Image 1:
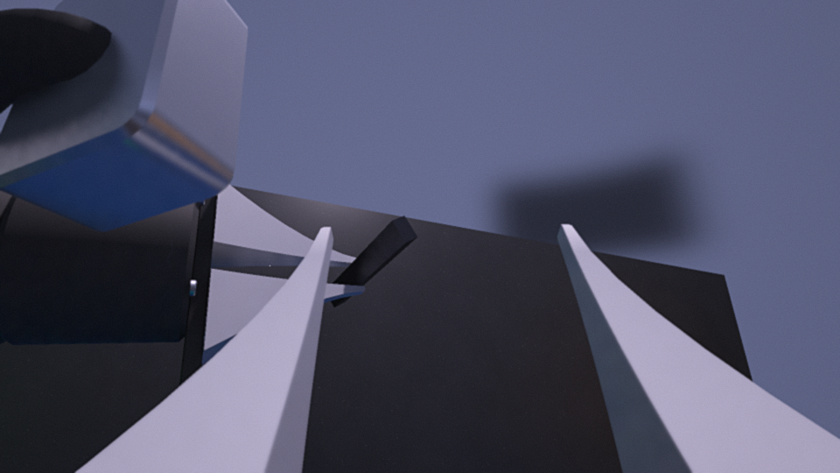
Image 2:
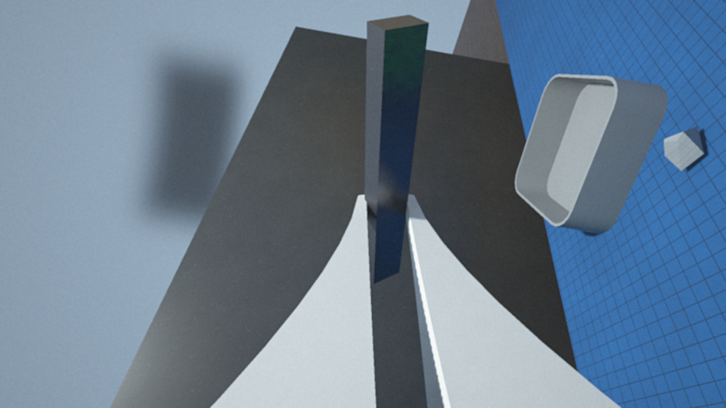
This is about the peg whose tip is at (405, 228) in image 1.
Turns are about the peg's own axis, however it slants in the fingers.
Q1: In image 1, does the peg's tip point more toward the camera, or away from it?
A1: Toward
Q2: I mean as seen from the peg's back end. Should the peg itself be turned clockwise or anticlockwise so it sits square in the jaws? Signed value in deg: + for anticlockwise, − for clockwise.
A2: 28
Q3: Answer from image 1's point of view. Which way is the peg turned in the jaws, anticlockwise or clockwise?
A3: Anticlockwise
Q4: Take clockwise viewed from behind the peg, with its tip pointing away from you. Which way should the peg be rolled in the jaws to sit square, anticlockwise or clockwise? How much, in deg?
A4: Anticlockwise, 28°
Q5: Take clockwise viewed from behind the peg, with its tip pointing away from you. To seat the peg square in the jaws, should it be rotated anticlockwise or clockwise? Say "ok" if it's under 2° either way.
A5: Anticlockwise
